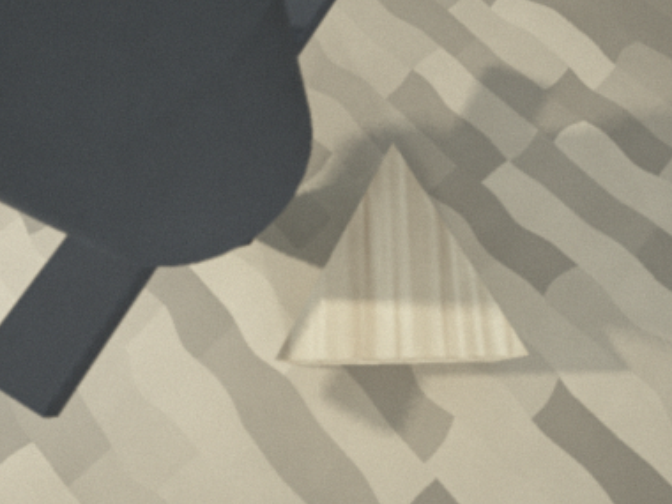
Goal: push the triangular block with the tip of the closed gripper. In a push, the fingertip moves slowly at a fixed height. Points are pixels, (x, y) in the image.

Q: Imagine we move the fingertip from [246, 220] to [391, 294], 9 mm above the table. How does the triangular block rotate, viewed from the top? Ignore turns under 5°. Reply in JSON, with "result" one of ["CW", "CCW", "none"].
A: {"result": "none"}

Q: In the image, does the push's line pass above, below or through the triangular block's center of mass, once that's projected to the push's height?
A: Through it

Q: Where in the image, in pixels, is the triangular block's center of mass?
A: [395, 290]

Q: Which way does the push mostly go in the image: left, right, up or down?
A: right
